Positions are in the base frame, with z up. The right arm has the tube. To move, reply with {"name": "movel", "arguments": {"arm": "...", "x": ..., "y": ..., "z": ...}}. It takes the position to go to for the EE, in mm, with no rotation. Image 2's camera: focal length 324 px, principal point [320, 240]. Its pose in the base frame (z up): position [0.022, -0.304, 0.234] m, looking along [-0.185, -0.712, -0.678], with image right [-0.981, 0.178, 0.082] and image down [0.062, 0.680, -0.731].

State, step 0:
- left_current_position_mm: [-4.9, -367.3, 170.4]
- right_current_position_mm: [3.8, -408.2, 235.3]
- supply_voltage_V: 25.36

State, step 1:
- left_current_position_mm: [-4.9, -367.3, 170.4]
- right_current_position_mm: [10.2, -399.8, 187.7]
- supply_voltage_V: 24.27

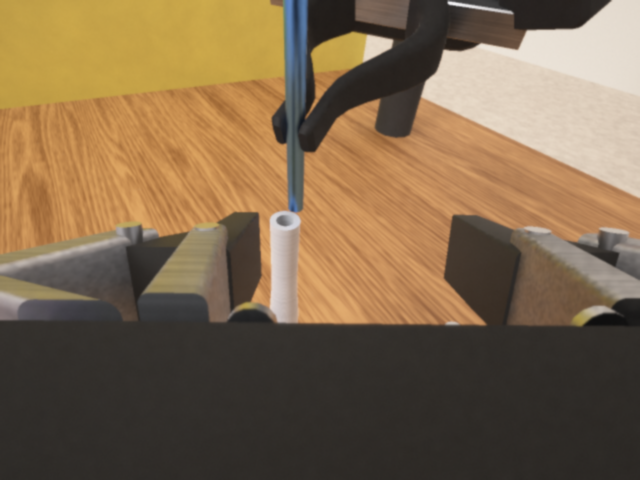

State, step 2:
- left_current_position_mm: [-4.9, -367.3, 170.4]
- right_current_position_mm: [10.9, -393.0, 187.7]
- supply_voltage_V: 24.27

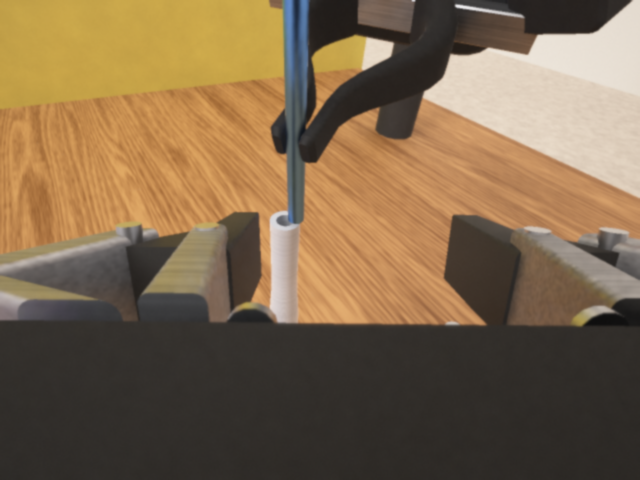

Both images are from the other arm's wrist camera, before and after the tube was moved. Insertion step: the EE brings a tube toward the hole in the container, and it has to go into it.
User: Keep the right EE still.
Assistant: {"name": "movel", "arguments": {"arm": "right", "x": 10.9, "y": -393.0, "z": 187.7}}

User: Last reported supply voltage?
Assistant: 24.27 V
